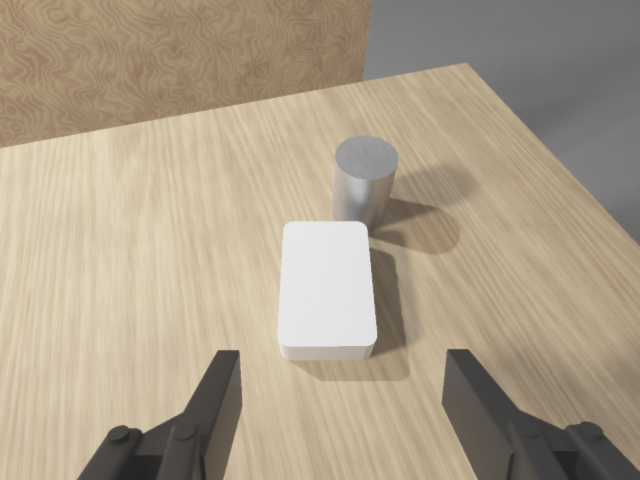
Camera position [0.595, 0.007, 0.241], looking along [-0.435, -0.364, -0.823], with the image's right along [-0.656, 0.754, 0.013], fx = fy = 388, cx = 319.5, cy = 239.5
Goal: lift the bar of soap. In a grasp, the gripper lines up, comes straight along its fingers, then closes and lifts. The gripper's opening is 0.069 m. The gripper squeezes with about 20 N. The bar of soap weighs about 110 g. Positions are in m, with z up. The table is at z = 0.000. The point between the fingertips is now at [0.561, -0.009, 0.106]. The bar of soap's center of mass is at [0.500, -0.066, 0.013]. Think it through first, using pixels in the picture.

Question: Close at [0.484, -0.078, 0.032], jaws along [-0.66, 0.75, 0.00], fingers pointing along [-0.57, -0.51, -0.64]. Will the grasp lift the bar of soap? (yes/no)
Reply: Open fingertips: [275, 245] and [382, 245]
Their height above the table: 0.032 m
Way in: clear.
The fingers overlap it by 0.003 m from their tips.
Width at the pads: 0.057 m
Once gripped, the pads press on it head-on.
Weight: about 110 g
Center of mass: [325, 287]
The pads can hold that.
Answer: yes
